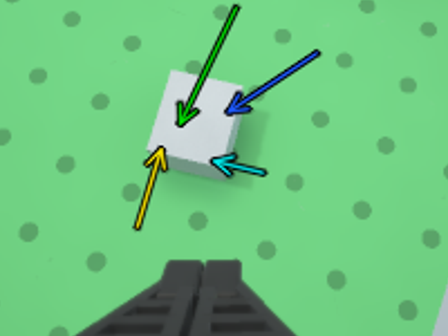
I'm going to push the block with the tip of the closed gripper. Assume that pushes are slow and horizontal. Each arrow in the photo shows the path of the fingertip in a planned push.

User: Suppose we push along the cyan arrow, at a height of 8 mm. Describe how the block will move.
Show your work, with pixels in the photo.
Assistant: The push goes from [263, 172] to [214, 161].
In the photo, it goes mostly left.
The center of mass is at [198, 126]. Projected to the push's height, it's at [199, 130].
The push's line passes below the center of mass.
Pushing left, below the center of mass, turns it clockwise.
Answer: It slides, and turns clockwise by about 25° (seen from above).
